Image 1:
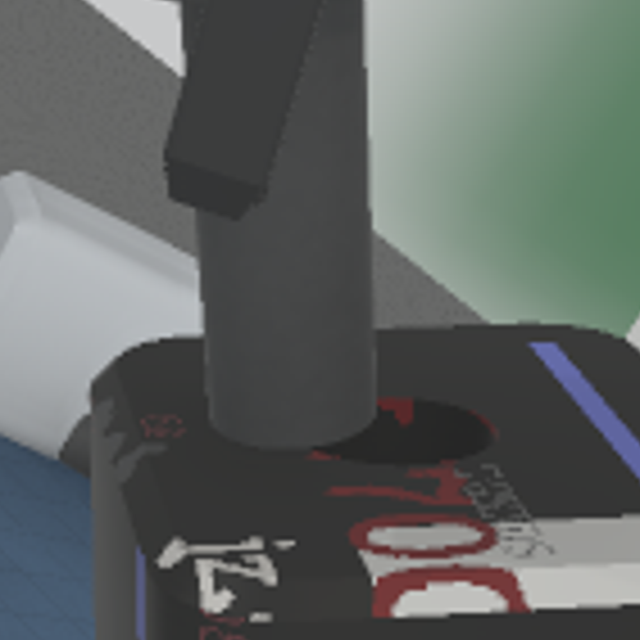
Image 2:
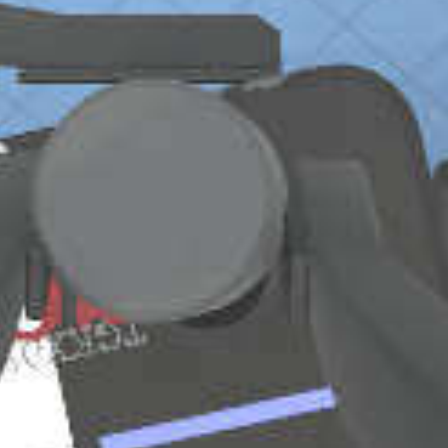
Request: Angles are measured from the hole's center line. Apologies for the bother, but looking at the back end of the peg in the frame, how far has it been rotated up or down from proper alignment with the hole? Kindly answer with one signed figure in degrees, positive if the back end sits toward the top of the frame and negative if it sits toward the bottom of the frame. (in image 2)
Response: +3.3°
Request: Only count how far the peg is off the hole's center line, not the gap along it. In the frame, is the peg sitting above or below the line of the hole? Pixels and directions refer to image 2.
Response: Above
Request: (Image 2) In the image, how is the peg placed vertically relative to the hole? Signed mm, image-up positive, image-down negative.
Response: +4.8 mm
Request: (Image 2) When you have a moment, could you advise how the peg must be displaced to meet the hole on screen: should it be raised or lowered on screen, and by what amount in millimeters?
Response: Lowered, 4.8 mm
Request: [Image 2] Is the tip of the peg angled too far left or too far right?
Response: Too far right
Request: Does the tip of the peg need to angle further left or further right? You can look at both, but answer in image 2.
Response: Further left
